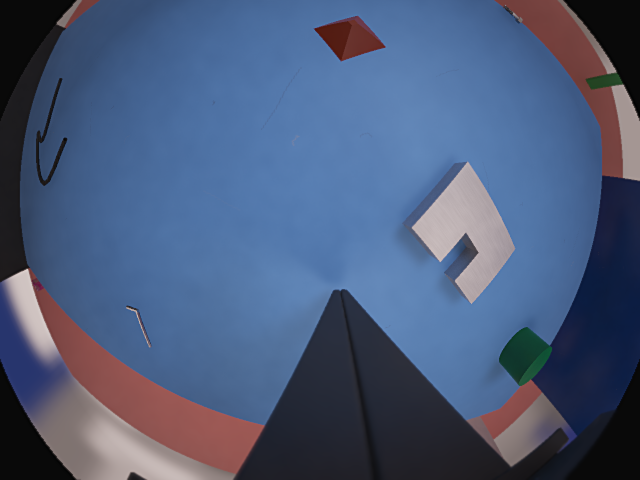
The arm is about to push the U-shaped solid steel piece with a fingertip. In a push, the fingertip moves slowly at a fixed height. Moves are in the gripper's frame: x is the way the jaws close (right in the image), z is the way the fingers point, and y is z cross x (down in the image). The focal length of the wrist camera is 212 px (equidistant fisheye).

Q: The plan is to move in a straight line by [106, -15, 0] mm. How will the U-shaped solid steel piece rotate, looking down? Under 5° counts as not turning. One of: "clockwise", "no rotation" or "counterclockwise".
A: counterclockwise

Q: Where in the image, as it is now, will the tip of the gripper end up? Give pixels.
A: [496, 259]
